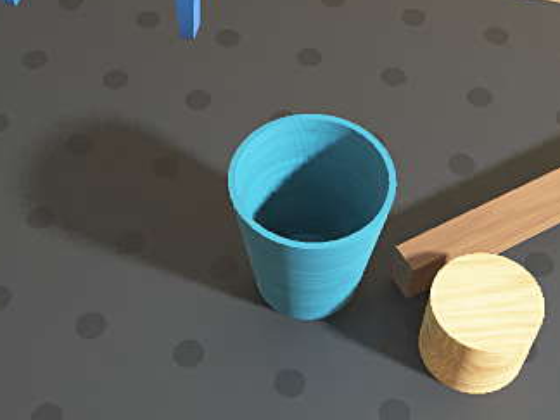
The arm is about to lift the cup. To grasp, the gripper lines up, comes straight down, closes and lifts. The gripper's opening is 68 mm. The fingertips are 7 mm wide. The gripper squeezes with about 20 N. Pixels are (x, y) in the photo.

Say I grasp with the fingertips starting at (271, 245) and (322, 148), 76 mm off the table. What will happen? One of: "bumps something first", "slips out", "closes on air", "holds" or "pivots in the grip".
bumps something first
